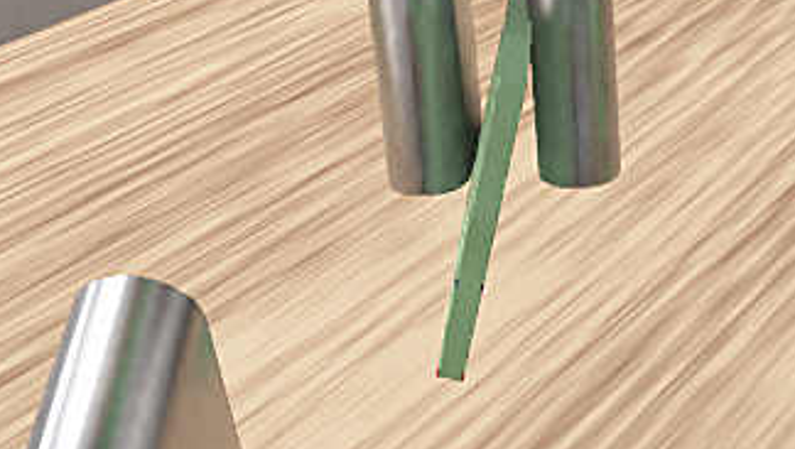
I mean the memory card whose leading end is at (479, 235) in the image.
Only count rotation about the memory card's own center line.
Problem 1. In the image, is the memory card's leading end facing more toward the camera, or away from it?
Toward
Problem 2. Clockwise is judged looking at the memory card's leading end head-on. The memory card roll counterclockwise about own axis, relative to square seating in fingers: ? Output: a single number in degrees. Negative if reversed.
-16
